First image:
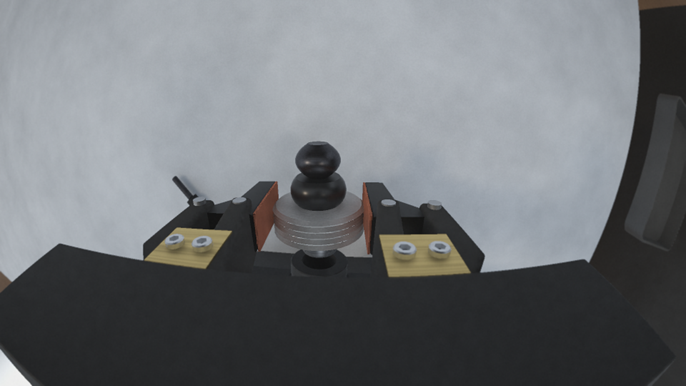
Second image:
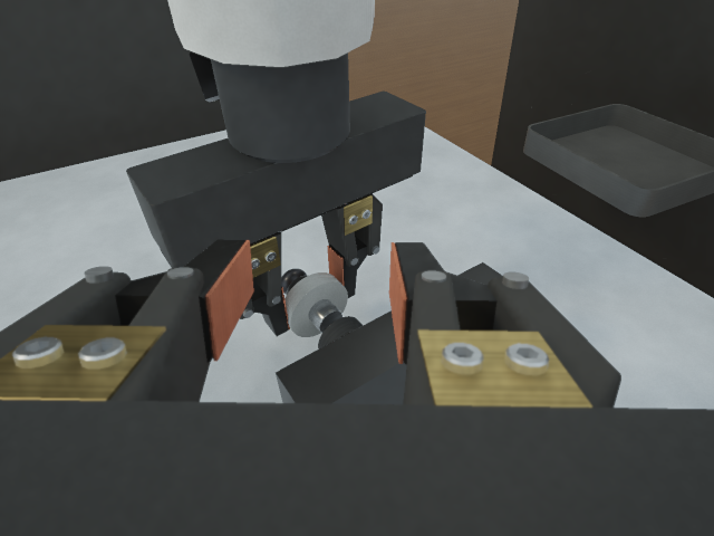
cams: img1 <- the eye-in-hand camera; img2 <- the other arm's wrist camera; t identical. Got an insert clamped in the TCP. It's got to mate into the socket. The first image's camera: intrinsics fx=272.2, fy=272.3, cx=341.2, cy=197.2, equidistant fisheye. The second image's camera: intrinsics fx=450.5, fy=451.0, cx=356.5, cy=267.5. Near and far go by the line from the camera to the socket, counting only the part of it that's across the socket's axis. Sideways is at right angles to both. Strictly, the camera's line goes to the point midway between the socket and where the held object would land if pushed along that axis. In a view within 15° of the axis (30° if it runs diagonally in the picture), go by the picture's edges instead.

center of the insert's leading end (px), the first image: (319,248)
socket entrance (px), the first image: (319,259)
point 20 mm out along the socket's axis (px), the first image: (320,219)
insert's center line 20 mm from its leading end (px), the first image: (318,205)
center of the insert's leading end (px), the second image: (331,322)
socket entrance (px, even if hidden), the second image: (339,336)
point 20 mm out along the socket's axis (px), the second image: (319,313)
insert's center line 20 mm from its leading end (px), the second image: (311,300)
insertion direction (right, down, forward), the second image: [0.56, 0.52, -0.65]
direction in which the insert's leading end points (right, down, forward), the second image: [0.59, 0.53, -0.60]
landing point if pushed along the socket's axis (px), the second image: (339,331)
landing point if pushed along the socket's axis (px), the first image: (319,263)

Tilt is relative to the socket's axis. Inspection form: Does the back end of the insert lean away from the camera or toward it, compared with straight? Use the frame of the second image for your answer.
The back end leans 3° toward the camera.

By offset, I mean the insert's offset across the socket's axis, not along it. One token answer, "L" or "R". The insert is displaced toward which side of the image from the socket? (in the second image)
R

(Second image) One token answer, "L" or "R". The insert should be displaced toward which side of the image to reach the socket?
L

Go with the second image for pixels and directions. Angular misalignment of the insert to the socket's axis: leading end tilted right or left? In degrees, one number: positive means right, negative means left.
1

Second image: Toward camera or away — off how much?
3 mm toward the camera.

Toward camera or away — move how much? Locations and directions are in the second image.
3 mm away from the camera.

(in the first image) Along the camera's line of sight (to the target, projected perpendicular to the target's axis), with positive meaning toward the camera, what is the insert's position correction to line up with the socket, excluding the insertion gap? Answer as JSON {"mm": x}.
{"mm": -3}

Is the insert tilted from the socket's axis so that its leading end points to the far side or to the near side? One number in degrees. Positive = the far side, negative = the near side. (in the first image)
2

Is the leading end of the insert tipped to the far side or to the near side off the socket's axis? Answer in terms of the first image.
far side
